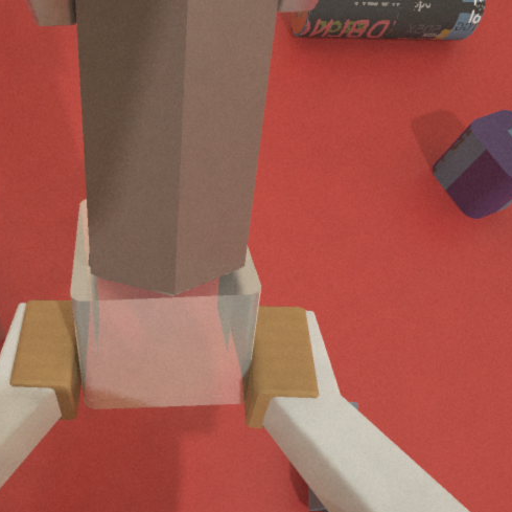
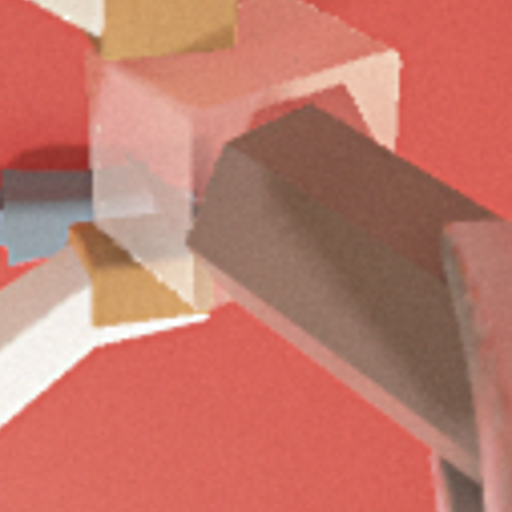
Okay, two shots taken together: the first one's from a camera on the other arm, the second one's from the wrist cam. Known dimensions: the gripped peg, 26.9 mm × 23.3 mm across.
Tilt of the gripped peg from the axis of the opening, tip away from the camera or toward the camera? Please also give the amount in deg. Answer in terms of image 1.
4° toward
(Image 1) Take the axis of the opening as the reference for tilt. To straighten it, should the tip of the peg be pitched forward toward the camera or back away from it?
The tip should be pitched back away from the camera.
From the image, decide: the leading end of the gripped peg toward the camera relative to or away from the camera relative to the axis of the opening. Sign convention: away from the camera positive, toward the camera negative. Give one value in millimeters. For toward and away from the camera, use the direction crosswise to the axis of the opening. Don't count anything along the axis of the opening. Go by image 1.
-6.1
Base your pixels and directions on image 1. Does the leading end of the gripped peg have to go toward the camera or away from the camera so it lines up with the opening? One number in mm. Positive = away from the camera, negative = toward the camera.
+6.1
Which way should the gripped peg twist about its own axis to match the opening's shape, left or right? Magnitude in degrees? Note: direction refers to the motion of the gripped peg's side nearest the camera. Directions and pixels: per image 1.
4° left
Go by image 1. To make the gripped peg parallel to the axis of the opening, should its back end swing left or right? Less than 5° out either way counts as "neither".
neither
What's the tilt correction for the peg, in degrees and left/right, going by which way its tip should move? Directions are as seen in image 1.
2° right
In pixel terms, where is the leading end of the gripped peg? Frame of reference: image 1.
[162, 254]
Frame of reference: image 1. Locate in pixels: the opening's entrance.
[159, 239]
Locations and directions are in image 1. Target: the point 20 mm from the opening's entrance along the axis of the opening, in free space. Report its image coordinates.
[159, 124]
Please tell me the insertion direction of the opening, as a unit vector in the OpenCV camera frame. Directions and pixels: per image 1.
[0.04, 0.78, 0.62]
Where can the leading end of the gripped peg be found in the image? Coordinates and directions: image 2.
[263, 198]
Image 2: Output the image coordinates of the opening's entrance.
[298, 180]
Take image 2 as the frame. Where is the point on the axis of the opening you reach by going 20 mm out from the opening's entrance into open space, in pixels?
[401, 250]
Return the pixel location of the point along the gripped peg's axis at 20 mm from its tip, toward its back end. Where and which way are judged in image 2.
[374, 271]
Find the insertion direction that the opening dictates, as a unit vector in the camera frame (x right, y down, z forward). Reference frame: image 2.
[-0.52, -0.50, 0.69]
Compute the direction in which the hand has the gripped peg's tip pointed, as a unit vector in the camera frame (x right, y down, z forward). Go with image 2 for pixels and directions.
[-0.58, -0.50, 0.64]
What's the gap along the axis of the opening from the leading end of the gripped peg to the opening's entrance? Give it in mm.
0.9 mm
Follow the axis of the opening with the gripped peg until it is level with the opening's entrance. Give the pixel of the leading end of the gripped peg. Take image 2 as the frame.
[259, 194]
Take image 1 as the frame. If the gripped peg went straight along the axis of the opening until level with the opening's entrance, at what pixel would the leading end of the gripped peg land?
[162, 259]
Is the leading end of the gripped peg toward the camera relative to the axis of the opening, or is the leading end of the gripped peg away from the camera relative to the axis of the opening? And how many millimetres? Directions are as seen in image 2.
4.4 mm toward
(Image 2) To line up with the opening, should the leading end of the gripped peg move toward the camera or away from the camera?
away
